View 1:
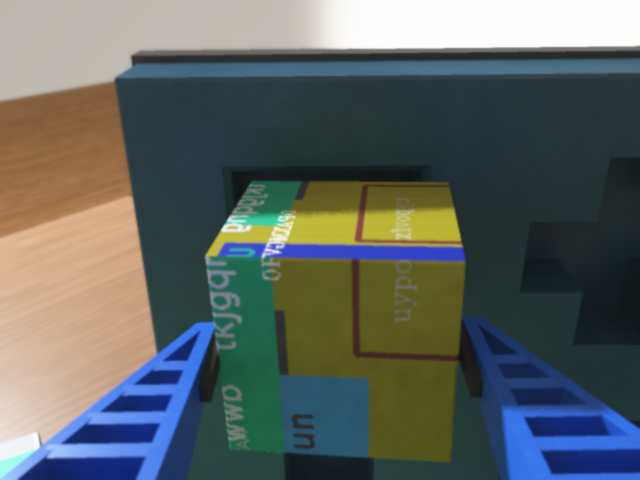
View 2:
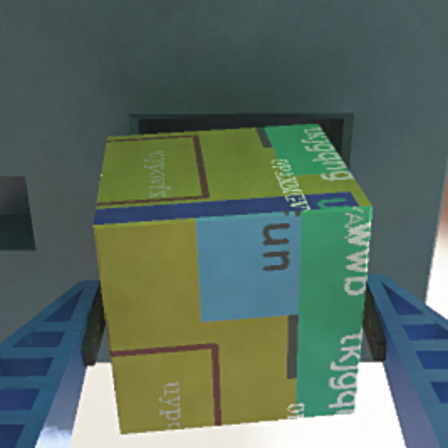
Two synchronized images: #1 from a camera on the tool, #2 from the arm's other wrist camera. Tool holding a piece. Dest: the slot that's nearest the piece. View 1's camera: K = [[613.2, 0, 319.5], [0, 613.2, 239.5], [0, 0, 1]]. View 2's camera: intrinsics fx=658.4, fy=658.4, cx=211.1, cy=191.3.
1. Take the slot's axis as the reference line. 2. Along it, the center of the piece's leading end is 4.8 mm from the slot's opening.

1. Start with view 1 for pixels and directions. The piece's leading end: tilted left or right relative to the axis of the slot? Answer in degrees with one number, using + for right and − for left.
5.6

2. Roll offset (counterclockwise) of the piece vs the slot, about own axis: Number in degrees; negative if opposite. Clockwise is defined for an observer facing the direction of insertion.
1.3

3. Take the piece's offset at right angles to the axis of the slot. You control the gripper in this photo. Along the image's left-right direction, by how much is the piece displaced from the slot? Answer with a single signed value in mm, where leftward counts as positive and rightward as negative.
-6.2 mm

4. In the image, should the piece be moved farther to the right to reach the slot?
No

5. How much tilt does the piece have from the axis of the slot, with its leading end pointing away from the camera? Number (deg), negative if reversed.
0.4

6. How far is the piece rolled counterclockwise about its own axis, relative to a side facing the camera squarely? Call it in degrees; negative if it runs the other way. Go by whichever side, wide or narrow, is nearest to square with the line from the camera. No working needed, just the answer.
8.2
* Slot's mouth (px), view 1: [327, 259]
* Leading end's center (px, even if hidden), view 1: [349, 267]
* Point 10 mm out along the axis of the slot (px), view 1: [327, 276]
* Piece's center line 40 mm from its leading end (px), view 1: [336, 354]
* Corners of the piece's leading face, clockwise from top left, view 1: [254, 182], [445, 183], [436, 345], [267, 339]
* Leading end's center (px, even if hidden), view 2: [216, 222]
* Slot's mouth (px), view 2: [240, 213]
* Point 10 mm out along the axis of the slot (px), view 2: [241, 232]
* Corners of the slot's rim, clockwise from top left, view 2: [137, 122], [345, 120], [331, 294], [148, 295]
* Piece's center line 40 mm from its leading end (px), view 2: [234, 316]
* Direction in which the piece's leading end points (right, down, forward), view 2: [-0.08, -0.43, 0.90]
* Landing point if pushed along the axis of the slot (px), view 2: [216, 213]
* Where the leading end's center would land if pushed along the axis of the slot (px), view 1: [349, 259]

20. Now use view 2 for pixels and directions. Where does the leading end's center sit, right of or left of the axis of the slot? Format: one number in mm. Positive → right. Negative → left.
-6.2

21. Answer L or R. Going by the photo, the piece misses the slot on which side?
L

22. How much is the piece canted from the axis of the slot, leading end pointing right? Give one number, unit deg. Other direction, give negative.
-5.6
